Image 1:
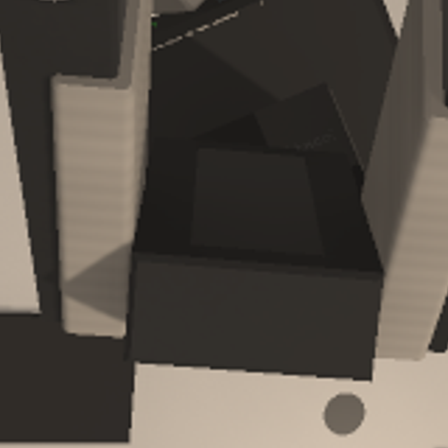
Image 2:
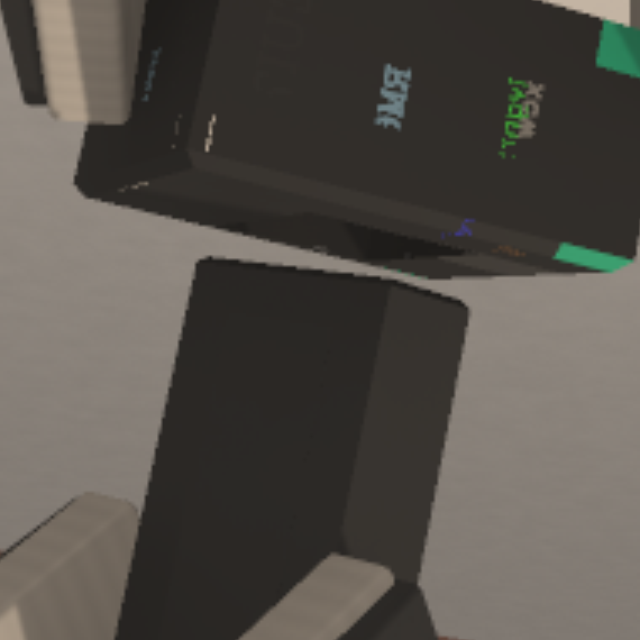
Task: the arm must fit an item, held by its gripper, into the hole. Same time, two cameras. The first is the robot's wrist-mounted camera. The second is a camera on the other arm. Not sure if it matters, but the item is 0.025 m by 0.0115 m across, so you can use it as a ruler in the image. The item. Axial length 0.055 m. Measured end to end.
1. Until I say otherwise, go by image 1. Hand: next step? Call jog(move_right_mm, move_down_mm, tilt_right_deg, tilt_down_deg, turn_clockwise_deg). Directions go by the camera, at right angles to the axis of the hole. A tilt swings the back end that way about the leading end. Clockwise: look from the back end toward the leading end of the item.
jog(-0.1, 0.1, 0, 0, -28)
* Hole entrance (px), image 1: (246, 180)
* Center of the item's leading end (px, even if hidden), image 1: (246, 186)
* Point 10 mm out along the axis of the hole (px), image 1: (247, 199)
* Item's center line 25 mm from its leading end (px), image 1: (249, 238)
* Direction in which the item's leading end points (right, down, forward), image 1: [-0.03, -0.30, 0.95]
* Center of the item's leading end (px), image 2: (331, 277)
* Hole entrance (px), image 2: (340, 239)
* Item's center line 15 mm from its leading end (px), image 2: (299, 436)
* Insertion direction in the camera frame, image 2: [0.20, -0.97, 0.17]
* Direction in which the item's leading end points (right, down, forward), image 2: [0.20, -0.97, 0.17]
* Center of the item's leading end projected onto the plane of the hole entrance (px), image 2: (339, 239)
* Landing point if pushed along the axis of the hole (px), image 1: (246, 179)
